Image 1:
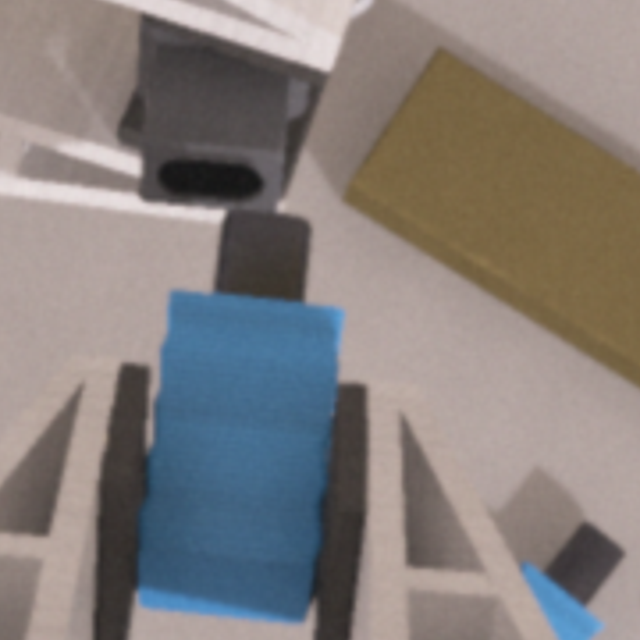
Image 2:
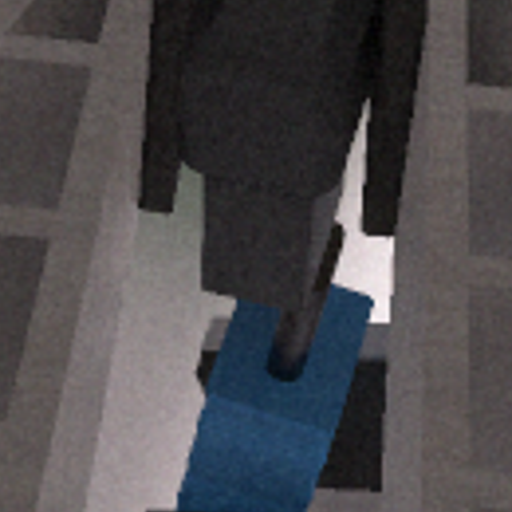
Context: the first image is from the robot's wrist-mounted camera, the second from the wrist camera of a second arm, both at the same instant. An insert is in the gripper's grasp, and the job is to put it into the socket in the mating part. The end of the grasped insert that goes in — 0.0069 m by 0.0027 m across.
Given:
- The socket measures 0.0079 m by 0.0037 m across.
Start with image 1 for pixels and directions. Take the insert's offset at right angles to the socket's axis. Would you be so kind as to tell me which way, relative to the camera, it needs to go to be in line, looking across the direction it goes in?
Away from the camera

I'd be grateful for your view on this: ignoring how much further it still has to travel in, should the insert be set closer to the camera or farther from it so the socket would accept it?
farther

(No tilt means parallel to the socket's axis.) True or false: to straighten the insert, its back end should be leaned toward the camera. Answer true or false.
true

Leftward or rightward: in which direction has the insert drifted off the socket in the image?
Rightward

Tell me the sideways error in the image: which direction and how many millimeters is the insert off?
Right, 4.6 mm
